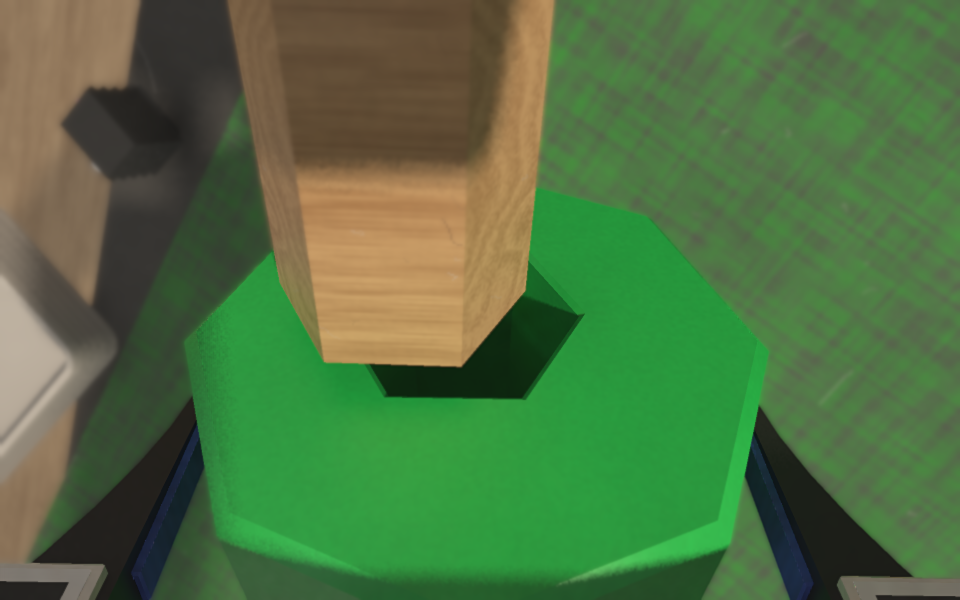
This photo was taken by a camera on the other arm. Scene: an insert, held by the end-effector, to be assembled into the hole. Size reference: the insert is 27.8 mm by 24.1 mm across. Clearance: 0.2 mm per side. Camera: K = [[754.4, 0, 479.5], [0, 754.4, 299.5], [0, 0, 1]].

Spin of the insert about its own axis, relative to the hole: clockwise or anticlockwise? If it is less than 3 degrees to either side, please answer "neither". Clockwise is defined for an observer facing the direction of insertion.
neither
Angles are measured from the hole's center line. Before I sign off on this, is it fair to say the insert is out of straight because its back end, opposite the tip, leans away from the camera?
Yes
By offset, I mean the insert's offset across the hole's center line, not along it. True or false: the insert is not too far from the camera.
False
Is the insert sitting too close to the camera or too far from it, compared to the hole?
Too far
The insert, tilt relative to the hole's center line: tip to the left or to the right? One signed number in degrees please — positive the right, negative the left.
-1.4
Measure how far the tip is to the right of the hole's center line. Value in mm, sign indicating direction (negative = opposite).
-6
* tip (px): [402, 286]
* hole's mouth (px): [458, 310]
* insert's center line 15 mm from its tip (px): [397, 173]
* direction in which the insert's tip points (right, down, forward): [-0.04, 0.74, 0.67]
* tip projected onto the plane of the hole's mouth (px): [404, 309]
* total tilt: 3.2 degrees
